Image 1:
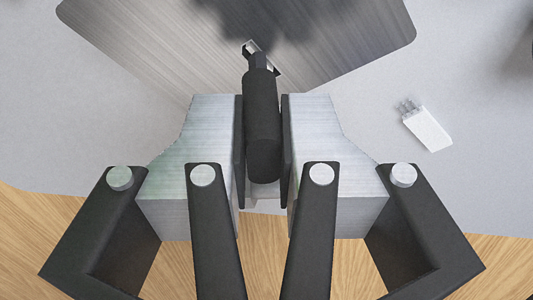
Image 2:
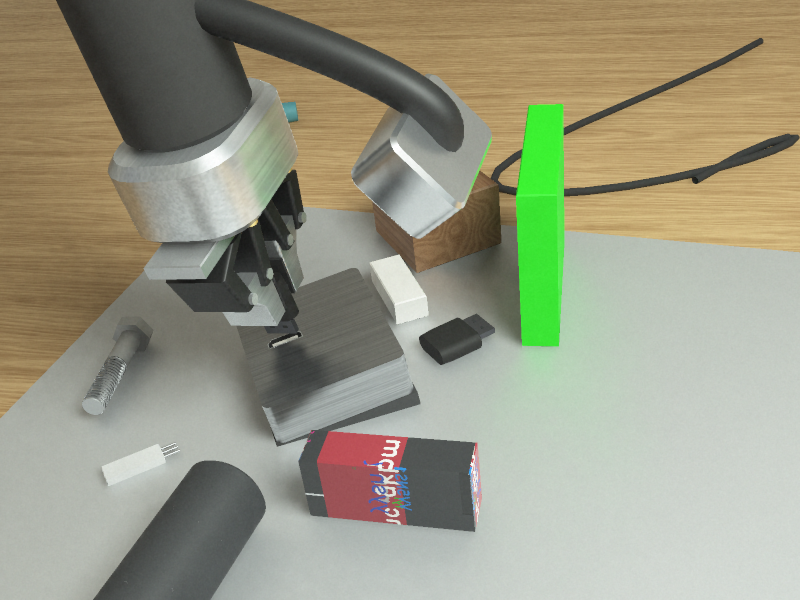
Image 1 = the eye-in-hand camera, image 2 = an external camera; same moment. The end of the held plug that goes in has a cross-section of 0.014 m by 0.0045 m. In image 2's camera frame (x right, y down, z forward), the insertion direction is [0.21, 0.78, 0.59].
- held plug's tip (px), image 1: [256, 70]
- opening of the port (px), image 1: [259, 62]
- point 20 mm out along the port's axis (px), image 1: [257, 116]
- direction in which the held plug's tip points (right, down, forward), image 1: [-0.07, -0.83, 0.55]
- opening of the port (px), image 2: [284, 339]
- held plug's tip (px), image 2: [284, 330]
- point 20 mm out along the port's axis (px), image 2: [271, 302]
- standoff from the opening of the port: 4.5 mm
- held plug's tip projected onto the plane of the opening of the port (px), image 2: [287, 338]
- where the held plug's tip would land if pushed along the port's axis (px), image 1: [257, 59]

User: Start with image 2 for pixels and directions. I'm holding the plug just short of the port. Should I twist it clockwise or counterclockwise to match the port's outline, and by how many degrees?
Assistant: Counterclockwise, 36 degrees.
